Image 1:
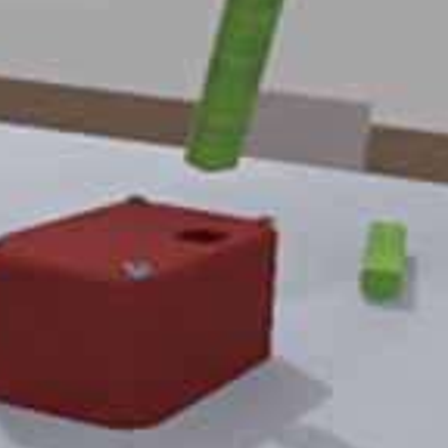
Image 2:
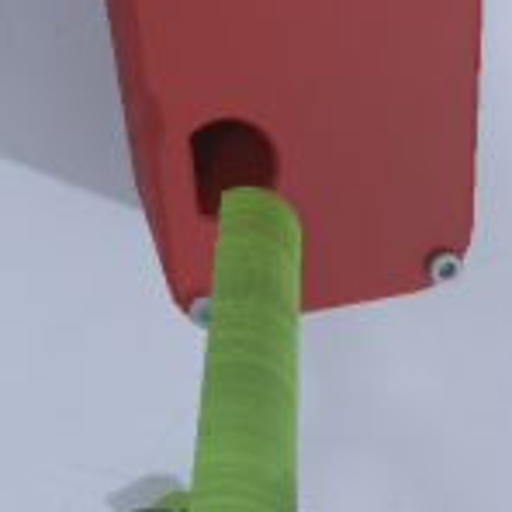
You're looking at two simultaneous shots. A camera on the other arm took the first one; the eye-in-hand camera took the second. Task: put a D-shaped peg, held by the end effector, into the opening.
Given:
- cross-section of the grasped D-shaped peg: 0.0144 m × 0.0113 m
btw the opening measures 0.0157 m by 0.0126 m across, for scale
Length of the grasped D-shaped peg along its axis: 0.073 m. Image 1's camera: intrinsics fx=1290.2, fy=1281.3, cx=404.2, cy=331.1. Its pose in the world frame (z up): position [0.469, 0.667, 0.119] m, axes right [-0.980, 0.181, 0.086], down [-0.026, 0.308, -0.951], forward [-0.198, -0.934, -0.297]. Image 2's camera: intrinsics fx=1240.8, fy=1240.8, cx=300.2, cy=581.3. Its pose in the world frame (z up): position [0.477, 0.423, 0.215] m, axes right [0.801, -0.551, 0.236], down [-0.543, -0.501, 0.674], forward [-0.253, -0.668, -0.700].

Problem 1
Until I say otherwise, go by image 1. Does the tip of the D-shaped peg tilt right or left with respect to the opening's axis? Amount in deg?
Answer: 12° left
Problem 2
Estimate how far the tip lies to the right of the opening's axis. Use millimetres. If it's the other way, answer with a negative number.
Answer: 1
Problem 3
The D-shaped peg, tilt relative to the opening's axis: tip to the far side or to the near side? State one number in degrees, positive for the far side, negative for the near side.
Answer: 7
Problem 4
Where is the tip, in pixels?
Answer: [211, 165]
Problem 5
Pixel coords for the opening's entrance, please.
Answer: [205, 235]
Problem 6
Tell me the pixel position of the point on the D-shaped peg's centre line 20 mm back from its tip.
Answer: [230, 92]
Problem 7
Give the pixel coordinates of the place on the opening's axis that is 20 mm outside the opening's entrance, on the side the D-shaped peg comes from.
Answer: [209, 160]
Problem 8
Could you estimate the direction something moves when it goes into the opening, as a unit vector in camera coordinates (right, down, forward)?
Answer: [-0.09, 0.95, 0.30]
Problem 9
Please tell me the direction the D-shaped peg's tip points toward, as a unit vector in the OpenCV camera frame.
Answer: [-0.31, 0.88, 0.37]
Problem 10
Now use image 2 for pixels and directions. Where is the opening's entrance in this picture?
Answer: [226, 172]
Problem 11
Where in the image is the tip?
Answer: [249, 234]
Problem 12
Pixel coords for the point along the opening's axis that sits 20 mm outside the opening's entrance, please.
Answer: [253, 235]
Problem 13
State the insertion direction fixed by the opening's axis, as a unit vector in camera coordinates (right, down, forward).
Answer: [-0.24, -0.67, 0.70]
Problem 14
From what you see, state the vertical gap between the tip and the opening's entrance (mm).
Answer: 19
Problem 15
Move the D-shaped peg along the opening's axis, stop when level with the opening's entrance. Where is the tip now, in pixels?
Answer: [224, 175]
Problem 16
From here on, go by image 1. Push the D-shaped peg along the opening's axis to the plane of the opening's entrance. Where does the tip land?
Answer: [208, 235]
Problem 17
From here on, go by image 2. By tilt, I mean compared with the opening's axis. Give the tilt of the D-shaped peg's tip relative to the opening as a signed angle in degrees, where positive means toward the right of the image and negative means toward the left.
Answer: +13°
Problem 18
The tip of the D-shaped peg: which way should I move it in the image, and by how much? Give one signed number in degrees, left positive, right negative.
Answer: 13°
